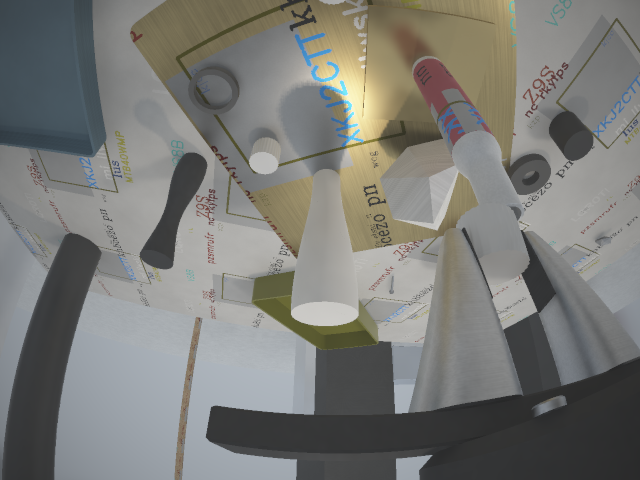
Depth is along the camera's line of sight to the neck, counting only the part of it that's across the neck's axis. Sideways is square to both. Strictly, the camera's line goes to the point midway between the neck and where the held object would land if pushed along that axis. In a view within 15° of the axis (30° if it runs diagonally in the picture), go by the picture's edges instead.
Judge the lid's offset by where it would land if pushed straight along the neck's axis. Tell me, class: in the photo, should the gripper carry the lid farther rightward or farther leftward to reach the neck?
It should carry it farther rightward.
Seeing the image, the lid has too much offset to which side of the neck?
The left
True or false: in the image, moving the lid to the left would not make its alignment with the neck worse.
False
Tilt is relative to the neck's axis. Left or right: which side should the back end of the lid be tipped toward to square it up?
Right
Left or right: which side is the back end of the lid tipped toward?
Left
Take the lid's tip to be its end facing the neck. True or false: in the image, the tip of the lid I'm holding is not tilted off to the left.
True
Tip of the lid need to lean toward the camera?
Yes
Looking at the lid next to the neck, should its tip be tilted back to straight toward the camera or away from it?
Its tip should be tilted back toward the camera.
